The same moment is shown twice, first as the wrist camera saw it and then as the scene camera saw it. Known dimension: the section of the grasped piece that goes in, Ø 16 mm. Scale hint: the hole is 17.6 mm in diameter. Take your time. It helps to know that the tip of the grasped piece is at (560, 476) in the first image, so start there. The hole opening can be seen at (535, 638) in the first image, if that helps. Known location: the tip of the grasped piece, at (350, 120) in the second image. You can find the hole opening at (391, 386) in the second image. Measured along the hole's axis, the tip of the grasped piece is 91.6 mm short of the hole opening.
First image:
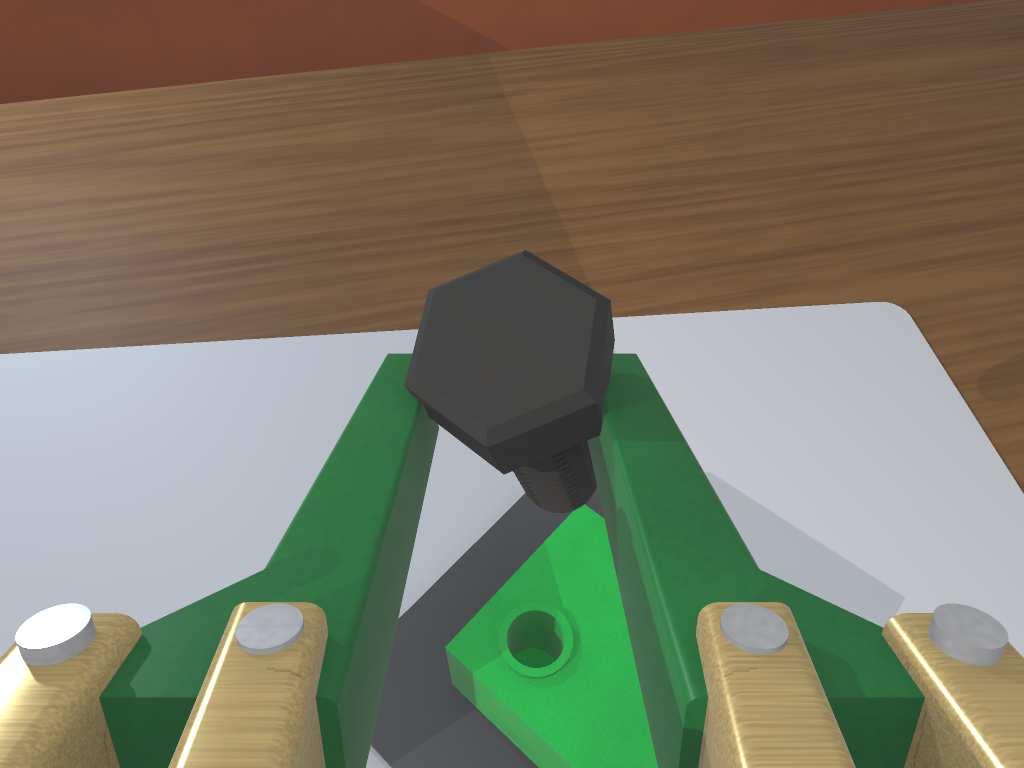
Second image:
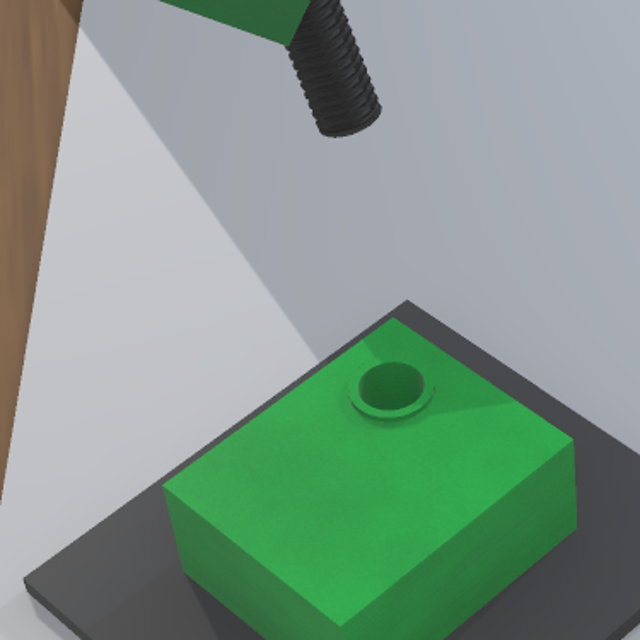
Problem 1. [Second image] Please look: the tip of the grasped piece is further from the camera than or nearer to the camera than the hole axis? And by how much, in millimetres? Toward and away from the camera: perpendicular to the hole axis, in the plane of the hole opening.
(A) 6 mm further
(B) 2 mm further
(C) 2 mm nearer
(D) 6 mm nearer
C
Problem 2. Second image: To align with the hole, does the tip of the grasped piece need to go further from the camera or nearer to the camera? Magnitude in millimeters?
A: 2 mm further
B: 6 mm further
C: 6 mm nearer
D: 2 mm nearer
A
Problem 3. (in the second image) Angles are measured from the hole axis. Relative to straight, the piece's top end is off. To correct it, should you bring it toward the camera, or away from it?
toward
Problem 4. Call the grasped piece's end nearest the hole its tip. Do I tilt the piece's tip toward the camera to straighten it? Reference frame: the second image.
No.
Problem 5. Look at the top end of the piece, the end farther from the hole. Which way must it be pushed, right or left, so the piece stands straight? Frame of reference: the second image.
Right
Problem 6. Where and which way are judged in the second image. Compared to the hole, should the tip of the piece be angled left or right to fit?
Left.
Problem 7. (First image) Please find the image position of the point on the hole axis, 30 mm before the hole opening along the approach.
(538, 597)
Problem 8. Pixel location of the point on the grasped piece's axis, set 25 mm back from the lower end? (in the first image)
(543, 432)
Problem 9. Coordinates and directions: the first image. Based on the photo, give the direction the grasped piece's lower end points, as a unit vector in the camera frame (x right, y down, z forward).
[0.18, 0.41, 0.89]
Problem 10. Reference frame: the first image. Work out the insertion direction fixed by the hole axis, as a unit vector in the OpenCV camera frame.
[0.00, 0.64, 0.76]
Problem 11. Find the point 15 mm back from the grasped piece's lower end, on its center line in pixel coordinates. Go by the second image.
(328, 64)
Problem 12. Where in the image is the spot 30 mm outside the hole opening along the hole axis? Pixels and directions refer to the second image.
(380, 303)
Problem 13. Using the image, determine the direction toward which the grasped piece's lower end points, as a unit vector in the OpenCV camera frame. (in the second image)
[0.31, 0.78, 0.54]
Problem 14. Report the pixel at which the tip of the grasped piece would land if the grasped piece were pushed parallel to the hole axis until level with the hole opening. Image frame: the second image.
(386, 393)
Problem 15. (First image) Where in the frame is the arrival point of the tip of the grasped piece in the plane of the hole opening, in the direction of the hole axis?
(544, 641)
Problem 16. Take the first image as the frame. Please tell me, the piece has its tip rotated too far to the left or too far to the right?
Too far to the right.
